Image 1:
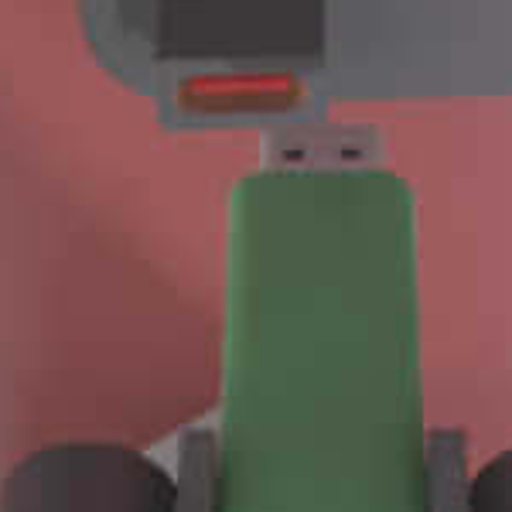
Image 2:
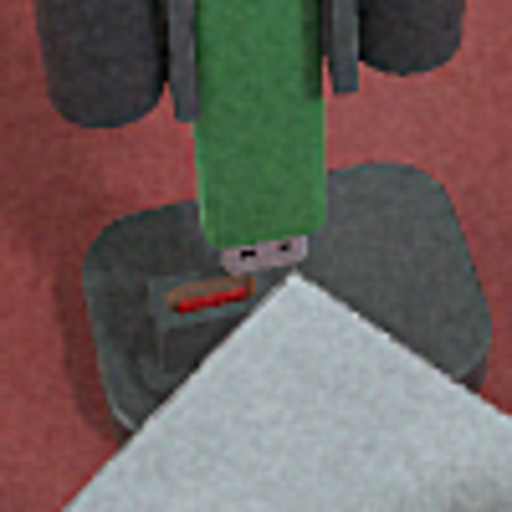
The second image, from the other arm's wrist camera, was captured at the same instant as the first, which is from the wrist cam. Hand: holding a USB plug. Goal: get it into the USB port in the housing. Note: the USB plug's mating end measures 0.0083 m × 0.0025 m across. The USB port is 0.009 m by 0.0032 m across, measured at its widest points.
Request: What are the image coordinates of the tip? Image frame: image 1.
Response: (321, 137)
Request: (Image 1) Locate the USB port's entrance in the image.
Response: (240, 93)
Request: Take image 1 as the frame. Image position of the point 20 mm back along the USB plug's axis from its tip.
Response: (322, 344)
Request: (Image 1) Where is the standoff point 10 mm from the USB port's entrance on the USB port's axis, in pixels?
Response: (237, 188)
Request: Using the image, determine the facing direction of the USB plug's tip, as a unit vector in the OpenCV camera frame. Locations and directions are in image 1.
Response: [0.01, -0.76, 0.65]
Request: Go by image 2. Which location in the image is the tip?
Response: (265, 258)
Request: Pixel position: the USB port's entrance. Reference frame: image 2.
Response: (211, 293)
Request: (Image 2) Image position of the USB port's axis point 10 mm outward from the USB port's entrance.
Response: (206, 234)
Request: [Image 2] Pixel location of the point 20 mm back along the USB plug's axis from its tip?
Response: (258, 134)
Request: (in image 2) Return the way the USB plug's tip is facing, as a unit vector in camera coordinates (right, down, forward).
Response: [0.02, 0.72, 0.70]
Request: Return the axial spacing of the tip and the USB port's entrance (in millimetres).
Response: 4
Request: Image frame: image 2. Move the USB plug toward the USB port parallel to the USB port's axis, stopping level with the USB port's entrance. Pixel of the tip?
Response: (266, 284)
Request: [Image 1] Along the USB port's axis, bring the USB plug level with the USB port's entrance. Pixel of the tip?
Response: (321, 96)
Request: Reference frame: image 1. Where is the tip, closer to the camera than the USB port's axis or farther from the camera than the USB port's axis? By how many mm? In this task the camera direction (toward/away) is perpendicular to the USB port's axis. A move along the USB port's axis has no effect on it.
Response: 0 mm
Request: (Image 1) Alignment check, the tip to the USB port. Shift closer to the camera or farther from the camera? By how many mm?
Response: 0 mm
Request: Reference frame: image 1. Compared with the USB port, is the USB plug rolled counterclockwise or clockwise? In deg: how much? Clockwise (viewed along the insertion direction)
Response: 2 degrees clockwise
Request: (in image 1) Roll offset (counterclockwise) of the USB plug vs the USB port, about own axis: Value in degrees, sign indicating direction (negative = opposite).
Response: -2
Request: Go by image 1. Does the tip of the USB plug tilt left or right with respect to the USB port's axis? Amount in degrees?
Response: 0 degrees
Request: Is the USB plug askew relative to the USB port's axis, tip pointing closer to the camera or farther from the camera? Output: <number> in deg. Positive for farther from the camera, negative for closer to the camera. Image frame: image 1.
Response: 0
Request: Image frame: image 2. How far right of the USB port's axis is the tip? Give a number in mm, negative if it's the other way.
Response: 5
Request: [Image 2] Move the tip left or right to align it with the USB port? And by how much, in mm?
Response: 5 mm left
